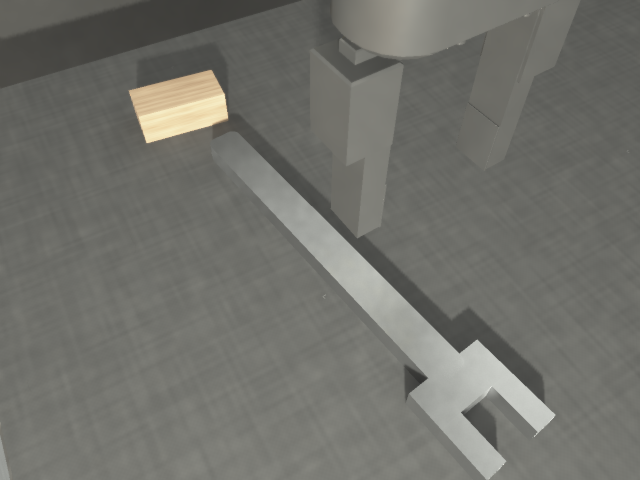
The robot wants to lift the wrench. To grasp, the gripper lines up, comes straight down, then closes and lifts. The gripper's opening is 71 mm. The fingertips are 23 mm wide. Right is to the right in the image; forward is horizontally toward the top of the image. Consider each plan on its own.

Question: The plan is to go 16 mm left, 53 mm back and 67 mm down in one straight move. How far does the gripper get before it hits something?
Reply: All the way

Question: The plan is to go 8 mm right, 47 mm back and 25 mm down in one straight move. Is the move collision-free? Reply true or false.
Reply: true
